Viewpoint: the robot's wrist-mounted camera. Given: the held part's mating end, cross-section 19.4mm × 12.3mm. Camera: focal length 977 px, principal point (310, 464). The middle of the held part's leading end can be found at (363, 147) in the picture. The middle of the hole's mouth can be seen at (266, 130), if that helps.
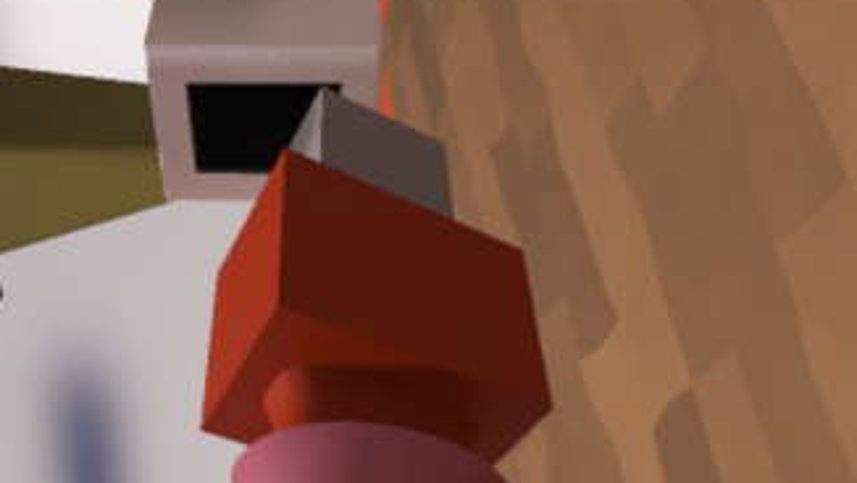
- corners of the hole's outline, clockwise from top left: (188, 85), (339, 85), (337, 171), (198, 171)
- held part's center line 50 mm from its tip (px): (373, 410)
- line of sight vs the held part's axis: 33°
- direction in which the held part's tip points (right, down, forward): [0.01, -0.78, 0.62]
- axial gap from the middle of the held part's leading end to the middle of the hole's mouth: 9 mm
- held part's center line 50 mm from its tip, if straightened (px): (371, 413)
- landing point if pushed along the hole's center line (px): (362, 111)

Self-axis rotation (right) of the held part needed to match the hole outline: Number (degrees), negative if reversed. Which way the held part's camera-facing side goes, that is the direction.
-26

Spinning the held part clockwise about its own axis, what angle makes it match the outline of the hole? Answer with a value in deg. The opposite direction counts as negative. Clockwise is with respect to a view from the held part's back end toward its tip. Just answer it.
-26

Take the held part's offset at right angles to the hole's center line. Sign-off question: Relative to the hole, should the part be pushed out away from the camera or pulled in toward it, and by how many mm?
Out away from the camera, 3 mm

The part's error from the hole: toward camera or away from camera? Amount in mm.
Toward camera, 3 mm.

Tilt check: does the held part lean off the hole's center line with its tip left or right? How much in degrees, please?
0°

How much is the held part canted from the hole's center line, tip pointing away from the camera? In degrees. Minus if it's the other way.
1
